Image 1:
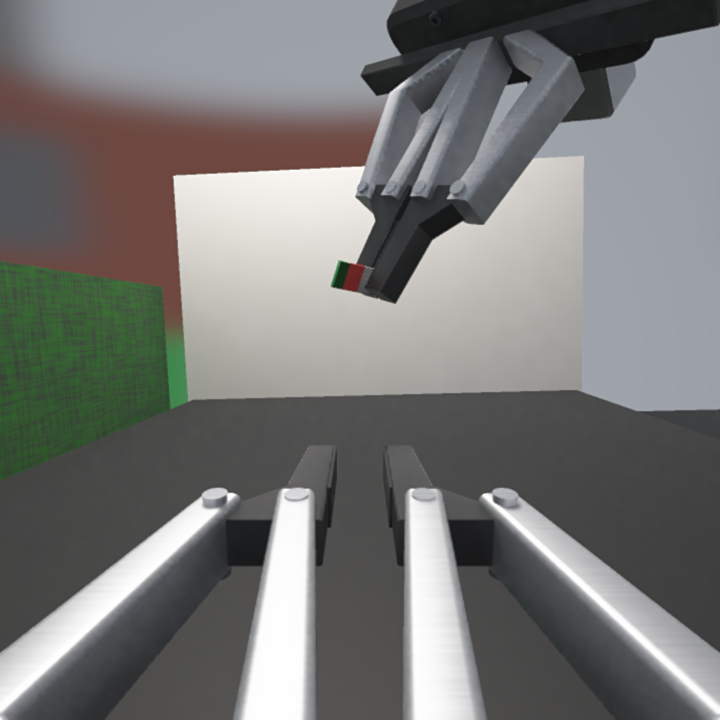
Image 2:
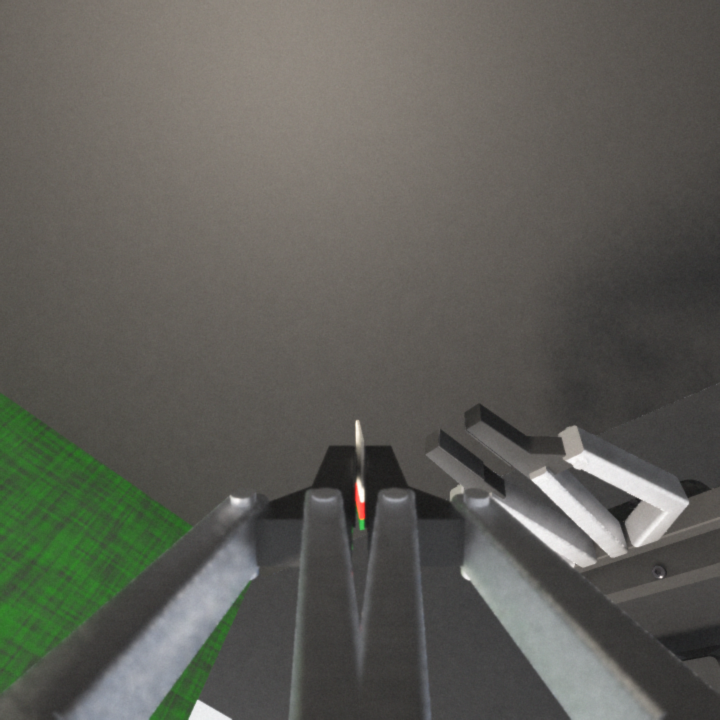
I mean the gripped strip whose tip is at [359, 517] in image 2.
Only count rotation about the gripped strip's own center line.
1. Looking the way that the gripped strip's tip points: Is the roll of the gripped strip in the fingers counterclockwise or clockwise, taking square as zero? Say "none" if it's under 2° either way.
Counterclockwise

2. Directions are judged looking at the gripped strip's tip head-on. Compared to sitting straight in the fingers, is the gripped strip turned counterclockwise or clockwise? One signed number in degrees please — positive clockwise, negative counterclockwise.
8
